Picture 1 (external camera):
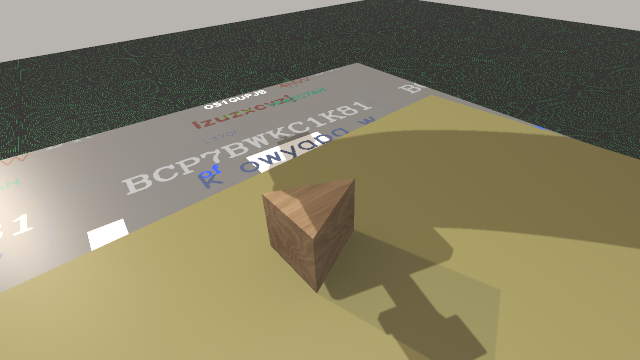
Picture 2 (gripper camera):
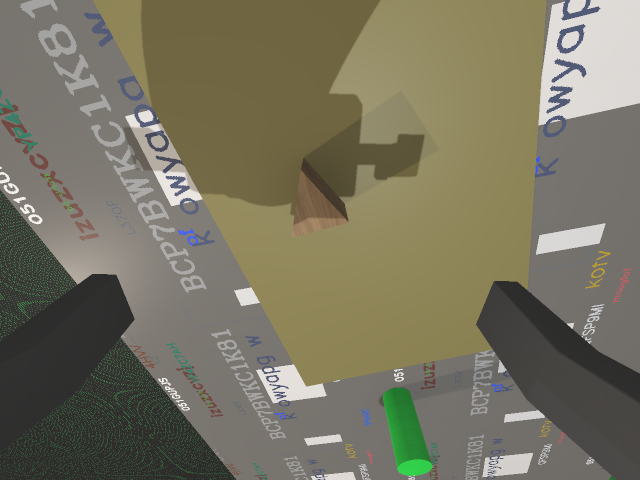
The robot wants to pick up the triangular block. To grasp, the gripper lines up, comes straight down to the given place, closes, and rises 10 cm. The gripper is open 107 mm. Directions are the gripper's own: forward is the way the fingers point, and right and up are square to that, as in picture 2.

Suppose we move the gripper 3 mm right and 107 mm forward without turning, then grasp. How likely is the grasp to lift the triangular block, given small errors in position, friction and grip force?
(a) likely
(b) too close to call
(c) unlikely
a
